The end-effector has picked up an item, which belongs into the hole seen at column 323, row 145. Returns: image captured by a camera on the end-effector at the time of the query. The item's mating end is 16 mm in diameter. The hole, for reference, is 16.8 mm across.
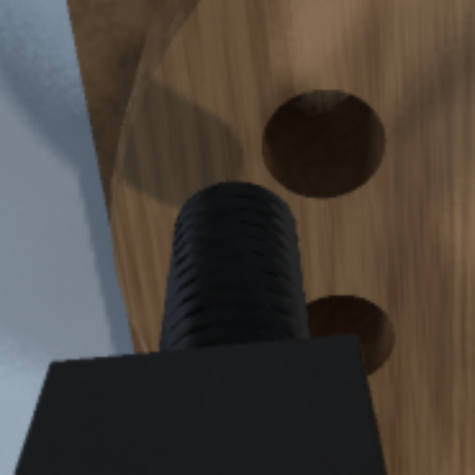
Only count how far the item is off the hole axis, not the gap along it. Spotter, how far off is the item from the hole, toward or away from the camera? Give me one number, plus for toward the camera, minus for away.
-6 mm
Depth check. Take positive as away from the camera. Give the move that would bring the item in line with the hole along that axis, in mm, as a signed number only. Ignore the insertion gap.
-6
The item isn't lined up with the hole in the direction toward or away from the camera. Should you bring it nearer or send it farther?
Nearer
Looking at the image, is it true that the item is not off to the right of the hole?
Yes
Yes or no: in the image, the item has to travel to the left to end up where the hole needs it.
No
